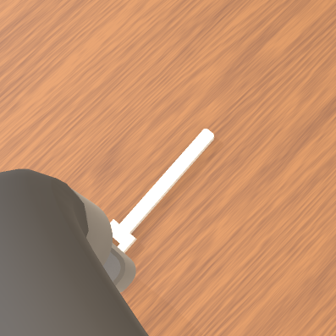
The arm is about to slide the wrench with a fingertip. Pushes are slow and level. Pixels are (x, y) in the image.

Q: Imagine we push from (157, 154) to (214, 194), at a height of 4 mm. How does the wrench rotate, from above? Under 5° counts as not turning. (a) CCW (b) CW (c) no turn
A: b
